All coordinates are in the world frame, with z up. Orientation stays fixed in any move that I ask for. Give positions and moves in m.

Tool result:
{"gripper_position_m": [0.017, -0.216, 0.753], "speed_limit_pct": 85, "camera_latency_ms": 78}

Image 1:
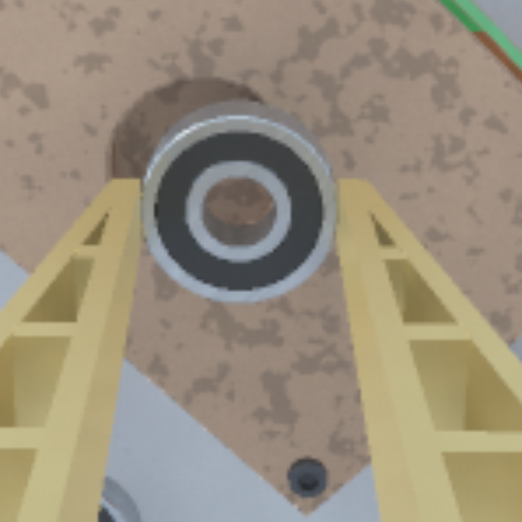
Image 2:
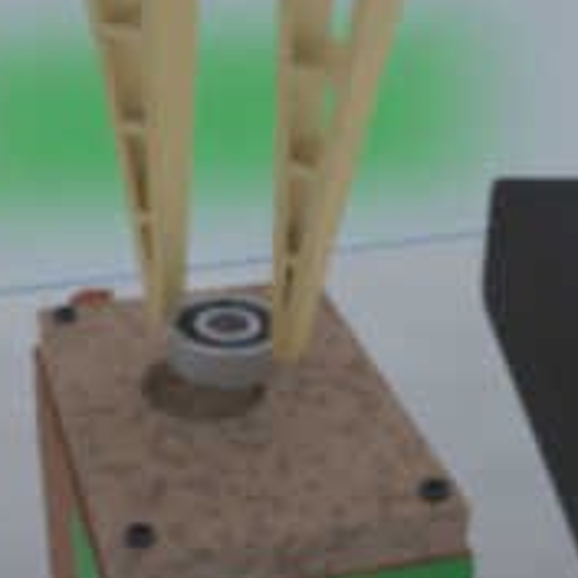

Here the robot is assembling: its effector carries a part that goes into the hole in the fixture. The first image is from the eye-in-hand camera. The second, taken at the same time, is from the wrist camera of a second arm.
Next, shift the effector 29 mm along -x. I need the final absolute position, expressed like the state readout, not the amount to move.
[-0.012, -0.216, 0.753]
